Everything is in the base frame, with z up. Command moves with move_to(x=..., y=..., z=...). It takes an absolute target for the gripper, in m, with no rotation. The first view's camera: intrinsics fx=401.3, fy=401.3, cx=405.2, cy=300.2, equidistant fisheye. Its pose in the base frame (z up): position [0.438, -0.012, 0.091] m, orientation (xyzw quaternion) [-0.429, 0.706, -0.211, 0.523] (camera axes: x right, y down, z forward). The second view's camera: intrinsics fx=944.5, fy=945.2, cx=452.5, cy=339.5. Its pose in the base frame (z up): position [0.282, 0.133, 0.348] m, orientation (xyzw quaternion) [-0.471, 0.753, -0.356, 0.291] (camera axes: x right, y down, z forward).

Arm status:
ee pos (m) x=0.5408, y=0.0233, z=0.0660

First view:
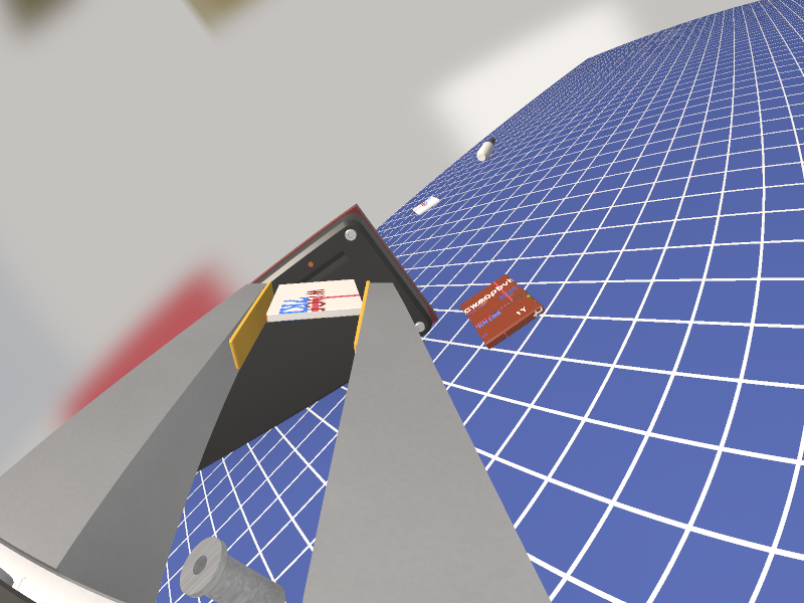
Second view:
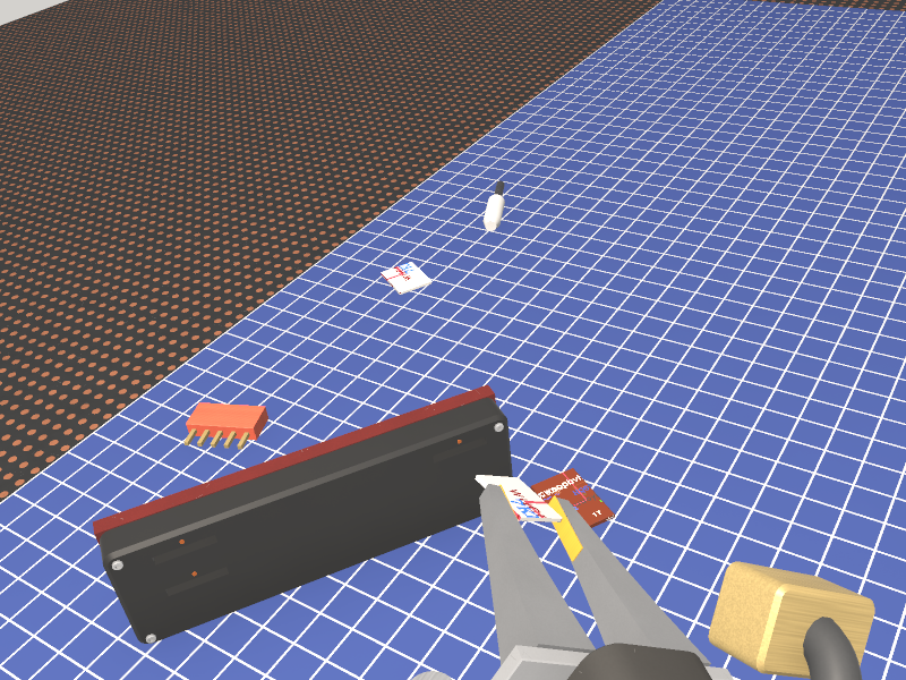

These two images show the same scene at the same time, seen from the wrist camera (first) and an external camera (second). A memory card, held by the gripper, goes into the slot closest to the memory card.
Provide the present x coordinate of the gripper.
0.5408
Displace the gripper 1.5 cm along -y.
move_to(x=0.5408, y=0.0083, z=0.0660)
